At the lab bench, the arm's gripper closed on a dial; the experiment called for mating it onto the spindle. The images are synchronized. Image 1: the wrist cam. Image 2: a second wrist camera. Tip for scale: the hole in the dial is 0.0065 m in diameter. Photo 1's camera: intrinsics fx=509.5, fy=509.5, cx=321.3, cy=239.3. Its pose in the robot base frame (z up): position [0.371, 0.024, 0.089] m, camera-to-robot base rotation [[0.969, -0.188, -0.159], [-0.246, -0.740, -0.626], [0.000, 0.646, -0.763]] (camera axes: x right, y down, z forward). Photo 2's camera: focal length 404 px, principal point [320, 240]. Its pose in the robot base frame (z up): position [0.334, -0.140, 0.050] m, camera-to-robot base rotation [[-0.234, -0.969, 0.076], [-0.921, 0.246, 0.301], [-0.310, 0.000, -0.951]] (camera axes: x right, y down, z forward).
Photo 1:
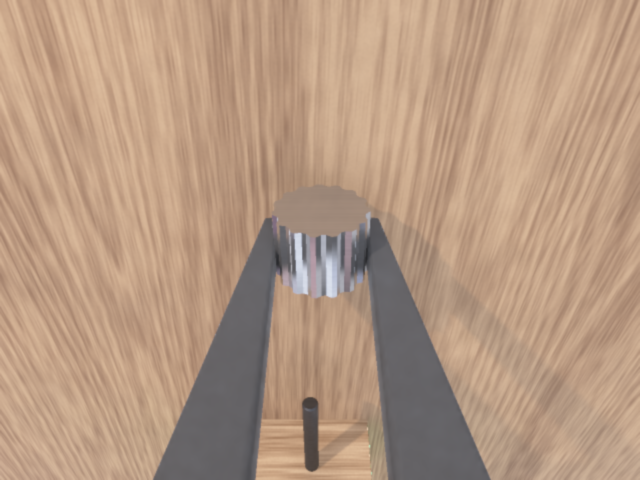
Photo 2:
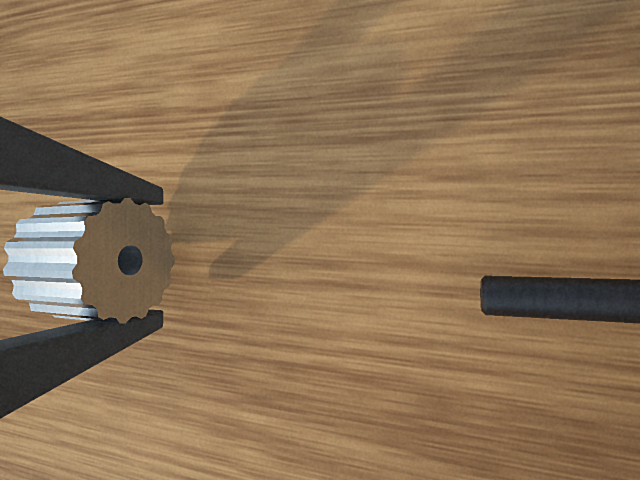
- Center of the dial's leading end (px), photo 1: [321, 267]
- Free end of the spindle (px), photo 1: [310, 403]
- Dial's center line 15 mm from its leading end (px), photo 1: [321, 225]
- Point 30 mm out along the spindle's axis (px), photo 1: [308, 354]
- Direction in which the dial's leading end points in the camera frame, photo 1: [0.01, 0.81, 0.59]
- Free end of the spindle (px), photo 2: [481, 295]
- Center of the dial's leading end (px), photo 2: [130, 260]
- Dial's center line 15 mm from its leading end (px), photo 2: [81, 259]
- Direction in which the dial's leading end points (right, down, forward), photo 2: [0.92, -0.01, -0.38]
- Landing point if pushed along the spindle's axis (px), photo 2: [480, 267]
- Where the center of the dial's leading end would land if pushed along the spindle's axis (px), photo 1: [321, 400]
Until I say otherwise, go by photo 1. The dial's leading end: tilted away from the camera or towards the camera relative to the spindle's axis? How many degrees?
4° towards
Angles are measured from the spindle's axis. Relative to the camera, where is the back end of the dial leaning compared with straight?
Away from the camera
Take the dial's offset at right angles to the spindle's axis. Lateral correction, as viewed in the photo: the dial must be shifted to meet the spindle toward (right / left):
Left
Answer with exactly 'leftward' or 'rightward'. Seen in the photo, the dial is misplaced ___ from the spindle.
rightward
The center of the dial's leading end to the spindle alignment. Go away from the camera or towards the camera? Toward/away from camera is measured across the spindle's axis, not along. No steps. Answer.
Towards
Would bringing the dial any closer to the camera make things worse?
No
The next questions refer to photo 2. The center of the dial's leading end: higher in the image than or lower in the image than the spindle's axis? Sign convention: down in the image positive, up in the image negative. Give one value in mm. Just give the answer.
-4
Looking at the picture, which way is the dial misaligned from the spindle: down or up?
Up
